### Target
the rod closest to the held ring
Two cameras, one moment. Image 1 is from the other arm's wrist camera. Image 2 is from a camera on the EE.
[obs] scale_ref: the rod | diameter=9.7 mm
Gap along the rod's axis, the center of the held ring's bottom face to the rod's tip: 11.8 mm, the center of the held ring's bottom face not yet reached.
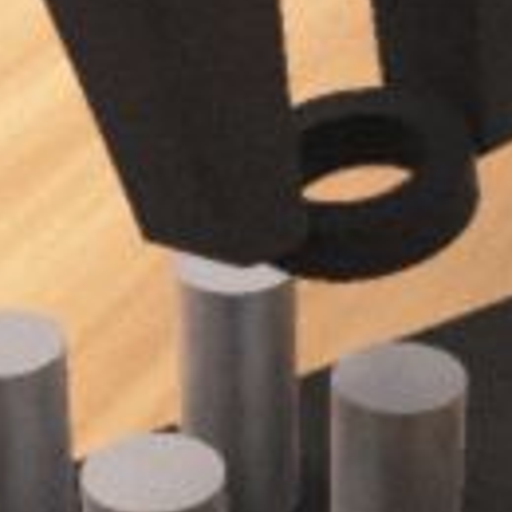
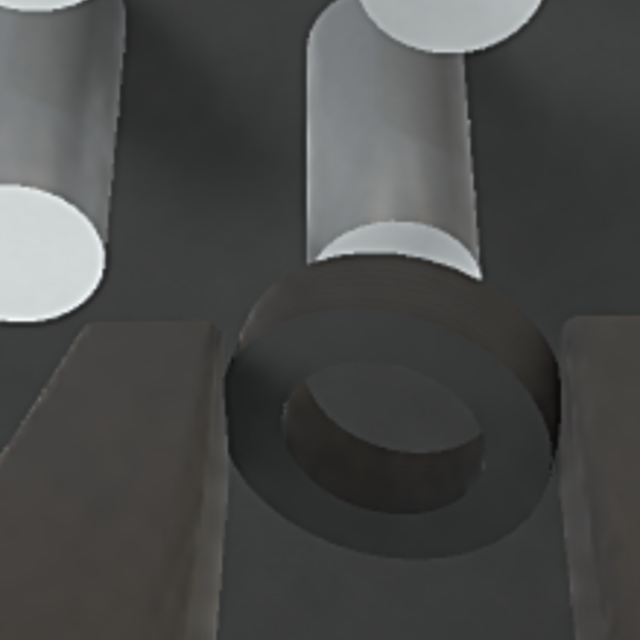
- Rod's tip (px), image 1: (399, 376)
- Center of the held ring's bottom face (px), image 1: (360, 210)
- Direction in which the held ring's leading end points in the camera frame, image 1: [0.18, 0.76, 0.63]
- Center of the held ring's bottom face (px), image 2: (402, 378)
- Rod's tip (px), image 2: (394, 288)
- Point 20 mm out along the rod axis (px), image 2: (405, 553)
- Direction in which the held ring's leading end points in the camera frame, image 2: [0.18, -0.67, 0.72]
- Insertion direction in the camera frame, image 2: [-0.04, -0.69, 0.72]
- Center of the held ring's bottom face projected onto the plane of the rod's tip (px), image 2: (395, 230)
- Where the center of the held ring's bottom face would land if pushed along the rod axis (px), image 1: (358, 354)
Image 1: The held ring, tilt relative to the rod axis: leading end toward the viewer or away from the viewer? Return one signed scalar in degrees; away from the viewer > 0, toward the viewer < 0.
9
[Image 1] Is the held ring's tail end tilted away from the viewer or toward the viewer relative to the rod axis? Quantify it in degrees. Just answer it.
9° toward
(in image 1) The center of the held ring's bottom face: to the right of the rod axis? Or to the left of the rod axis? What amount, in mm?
3.0 mm left
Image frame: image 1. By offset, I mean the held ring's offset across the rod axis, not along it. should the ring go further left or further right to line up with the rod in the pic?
further right
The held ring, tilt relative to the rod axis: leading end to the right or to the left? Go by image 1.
Right
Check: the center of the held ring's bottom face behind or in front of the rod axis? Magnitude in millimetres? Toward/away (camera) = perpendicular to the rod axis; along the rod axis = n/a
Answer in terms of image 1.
2.9 mm behind
